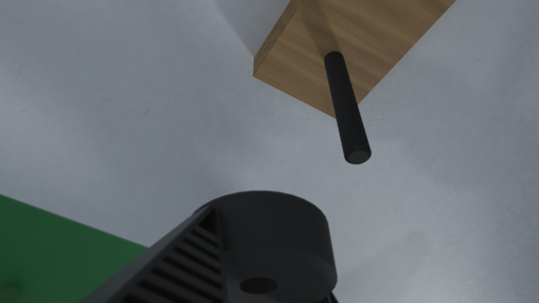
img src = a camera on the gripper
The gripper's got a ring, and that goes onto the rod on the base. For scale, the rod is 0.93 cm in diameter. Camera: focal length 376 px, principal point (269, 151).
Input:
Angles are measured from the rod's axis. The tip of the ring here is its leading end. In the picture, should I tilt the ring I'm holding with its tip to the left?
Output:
No

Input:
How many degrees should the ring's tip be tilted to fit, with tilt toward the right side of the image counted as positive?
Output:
2°

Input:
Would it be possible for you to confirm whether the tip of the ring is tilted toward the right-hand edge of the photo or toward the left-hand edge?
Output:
It is tilted toward the left-hand edge.

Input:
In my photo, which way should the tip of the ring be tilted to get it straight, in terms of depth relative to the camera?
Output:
Away from the camera

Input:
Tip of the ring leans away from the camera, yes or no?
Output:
No

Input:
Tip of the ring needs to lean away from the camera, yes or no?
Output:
Yes

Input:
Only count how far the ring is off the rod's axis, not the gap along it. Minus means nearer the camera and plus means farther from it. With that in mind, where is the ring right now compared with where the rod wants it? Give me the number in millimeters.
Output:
+3 mm

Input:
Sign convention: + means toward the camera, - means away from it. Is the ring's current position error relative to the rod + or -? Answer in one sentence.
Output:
The error is -.

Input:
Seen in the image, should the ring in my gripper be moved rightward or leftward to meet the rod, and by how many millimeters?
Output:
Rightward, 35 mm
